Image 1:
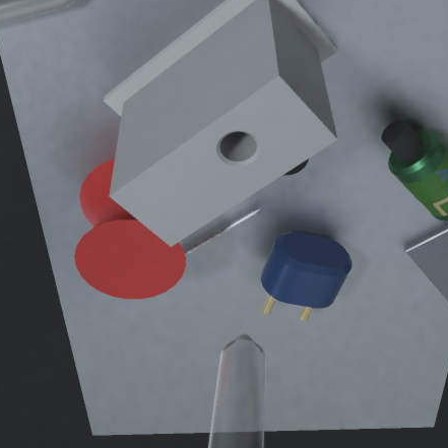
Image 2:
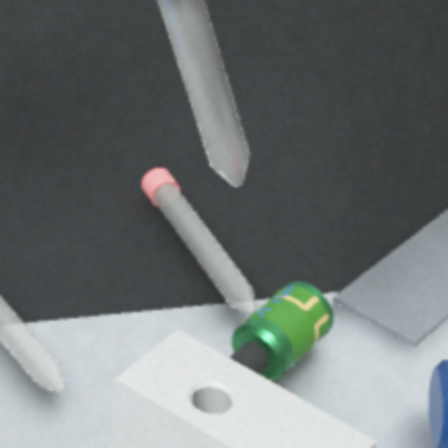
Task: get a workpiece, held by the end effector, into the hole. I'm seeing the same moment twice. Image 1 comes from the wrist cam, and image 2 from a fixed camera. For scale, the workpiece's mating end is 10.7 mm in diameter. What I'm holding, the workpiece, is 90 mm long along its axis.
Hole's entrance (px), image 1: (238, 148)
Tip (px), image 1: (244, 338)
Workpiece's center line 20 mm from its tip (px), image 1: (241, 384)
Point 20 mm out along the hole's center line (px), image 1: (240, 187)
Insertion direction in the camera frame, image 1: [0.00, -0.64, 0.76]
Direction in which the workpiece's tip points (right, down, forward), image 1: [0.09, -0.35, 0.93]
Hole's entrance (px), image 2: (212, 397)
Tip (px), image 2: (237, 183)
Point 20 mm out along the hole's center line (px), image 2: (218, 347)
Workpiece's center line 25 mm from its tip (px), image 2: (216, 116)
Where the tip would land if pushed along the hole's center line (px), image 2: (210, 399)
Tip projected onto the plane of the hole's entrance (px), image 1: (235, 147)
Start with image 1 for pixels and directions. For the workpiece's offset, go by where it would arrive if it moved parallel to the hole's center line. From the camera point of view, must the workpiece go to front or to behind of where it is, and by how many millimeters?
To behind, 0.7 mm
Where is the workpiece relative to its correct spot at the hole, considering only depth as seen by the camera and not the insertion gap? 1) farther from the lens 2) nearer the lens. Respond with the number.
2
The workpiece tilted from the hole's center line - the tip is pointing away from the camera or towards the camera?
Away
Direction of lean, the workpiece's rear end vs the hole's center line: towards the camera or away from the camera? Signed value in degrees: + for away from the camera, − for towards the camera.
-20.0
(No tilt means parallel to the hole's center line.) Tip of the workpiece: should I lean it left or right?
Left.
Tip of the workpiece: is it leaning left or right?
Right.
